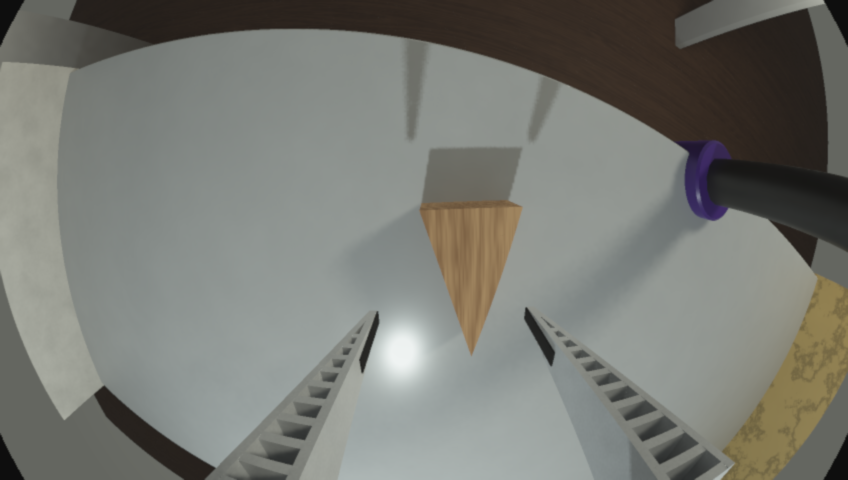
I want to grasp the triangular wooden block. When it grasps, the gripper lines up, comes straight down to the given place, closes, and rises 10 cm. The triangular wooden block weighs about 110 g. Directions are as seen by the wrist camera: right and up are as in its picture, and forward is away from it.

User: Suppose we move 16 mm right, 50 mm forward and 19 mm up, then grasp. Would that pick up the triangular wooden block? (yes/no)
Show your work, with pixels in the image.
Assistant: Open fingertips: [412, 271] and [522, 268]
Their height above the table: 45 mm
Way in: clear.
Between the pads: nothing. They close 2 mm short of it.
Answer: no

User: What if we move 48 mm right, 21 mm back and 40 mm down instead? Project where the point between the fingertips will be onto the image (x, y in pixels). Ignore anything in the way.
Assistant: [545, 393]

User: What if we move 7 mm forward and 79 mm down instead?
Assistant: [448, 429]

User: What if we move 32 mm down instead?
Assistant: [451, 371]

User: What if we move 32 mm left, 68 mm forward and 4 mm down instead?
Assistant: [401, 298]
